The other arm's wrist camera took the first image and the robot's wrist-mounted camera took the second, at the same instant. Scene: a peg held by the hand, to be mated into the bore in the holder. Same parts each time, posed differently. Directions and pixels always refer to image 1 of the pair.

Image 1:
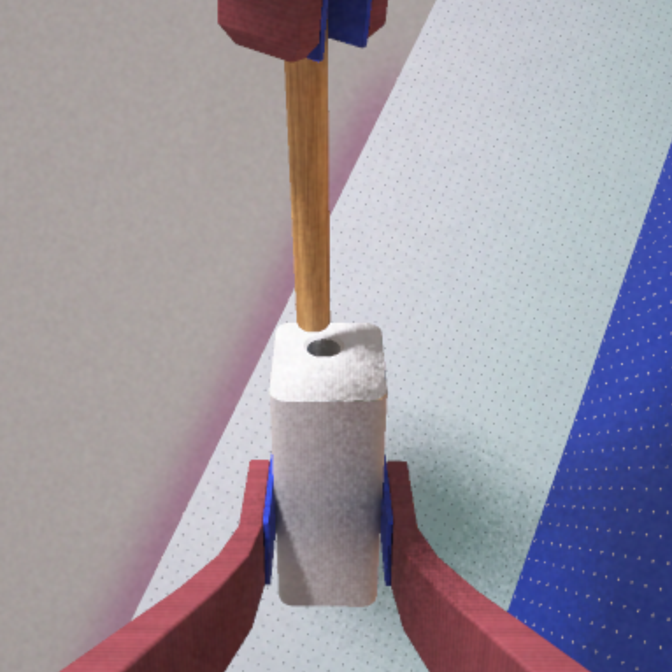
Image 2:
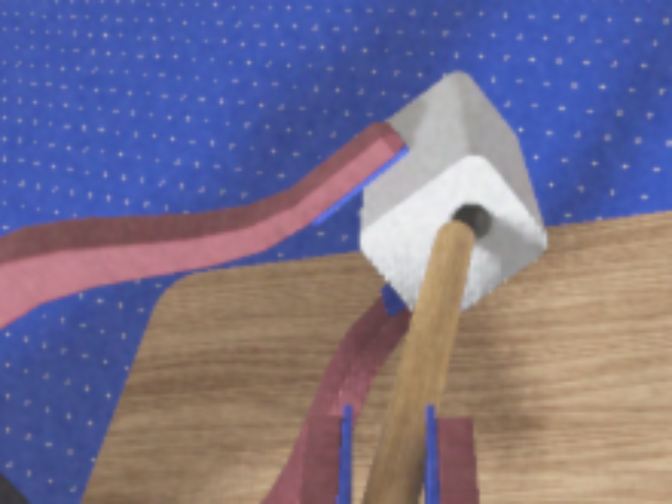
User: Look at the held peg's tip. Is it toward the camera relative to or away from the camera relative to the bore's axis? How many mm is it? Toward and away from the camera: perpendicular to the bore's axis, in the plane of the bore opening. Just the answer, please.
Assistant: 1.9 mm toward
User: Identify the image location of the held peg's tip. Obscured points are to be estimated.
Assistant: (313, 320)

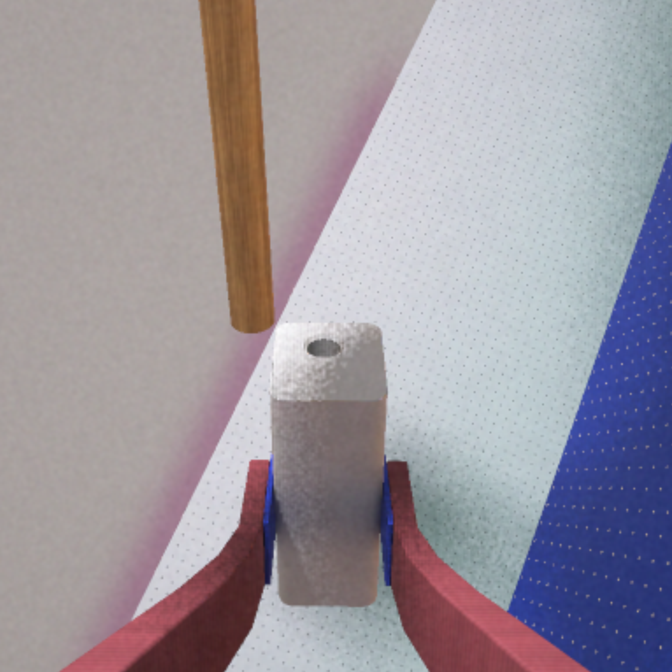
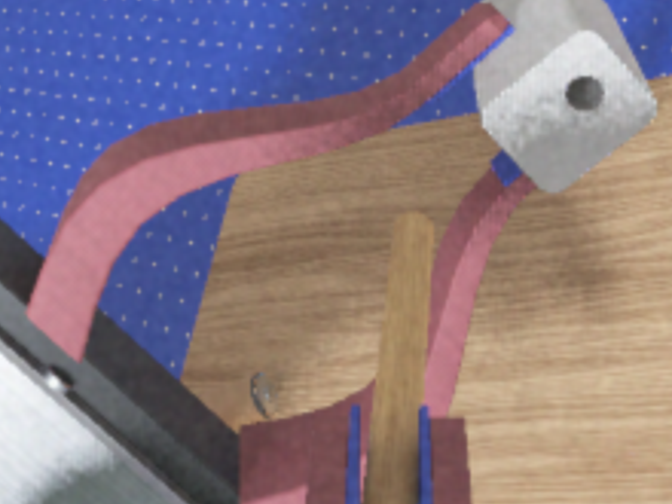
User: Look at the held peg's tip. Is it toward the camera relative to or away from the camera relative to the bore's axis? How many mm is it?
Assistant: 24.3 mm toward
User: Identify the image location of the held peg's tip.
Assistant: (252, 320)

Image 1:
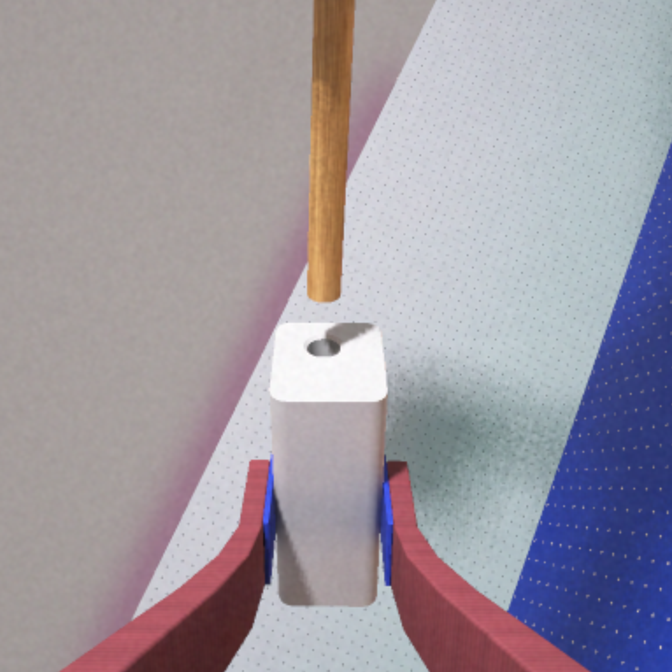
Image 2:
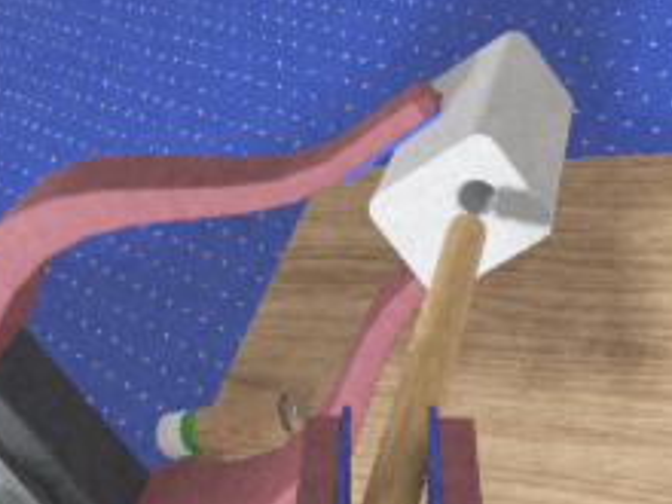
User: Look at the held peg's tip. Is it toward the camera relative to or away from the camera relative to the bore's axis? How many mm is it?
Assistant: 0.0 mm
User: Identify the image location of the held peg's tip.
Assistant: (323, 293)

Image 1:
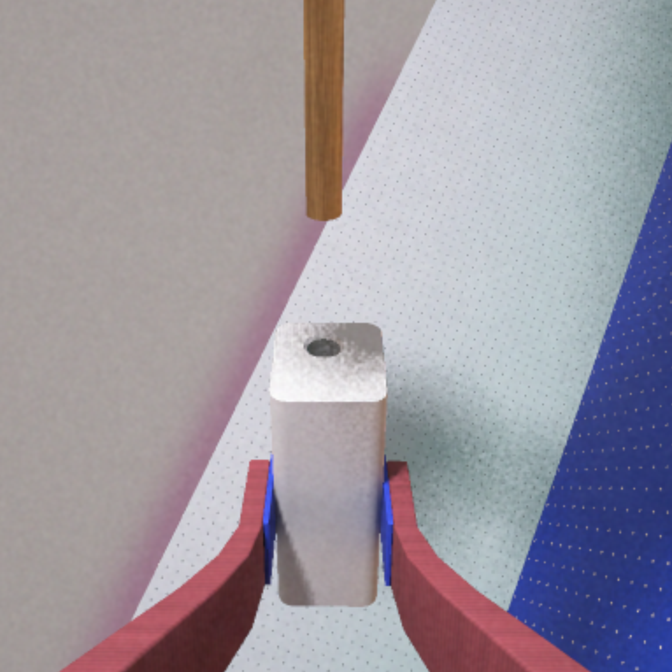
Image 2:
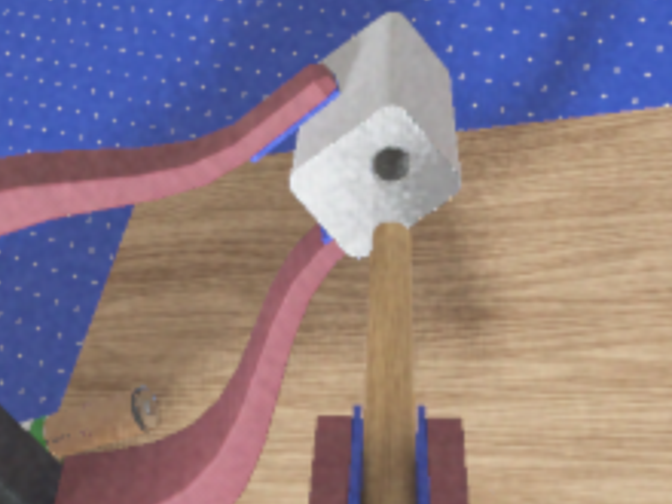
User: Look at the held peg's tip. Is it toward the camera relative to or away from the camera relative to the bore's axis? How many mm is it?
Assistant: 0.0 mm
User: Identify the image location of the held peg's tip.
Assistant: (323, 213)

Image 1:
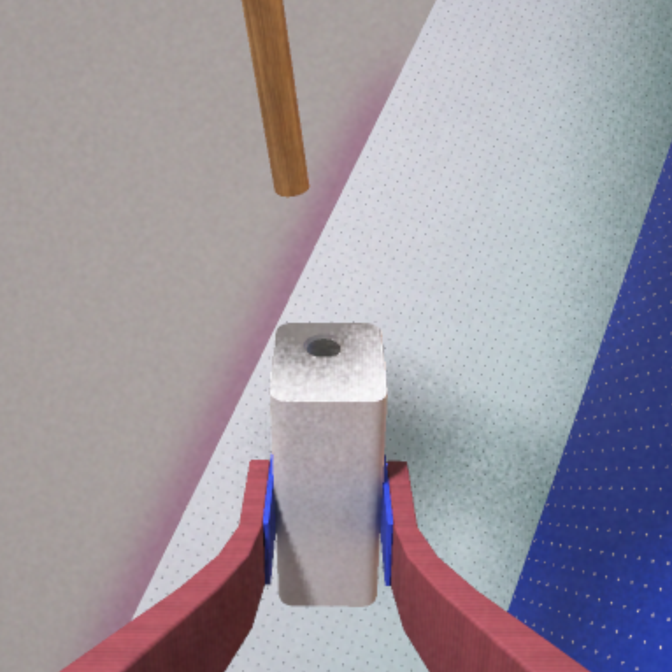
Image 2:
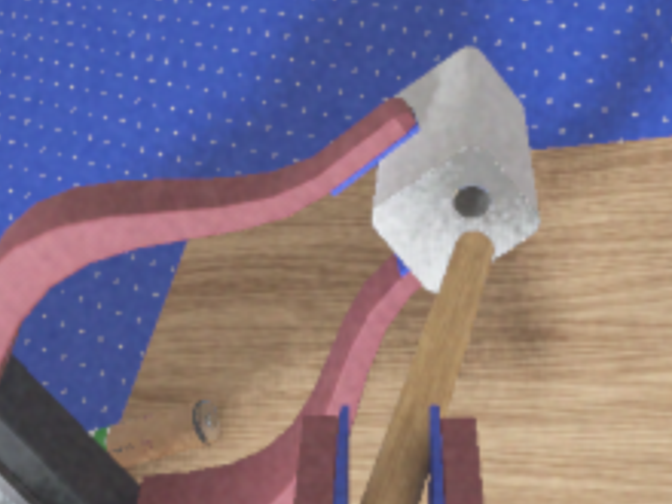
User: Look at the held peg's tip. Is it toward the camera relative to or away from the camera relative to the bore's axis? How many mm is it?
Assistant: 3.5 mm away
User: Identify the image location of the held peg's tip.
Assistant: (291, 187)
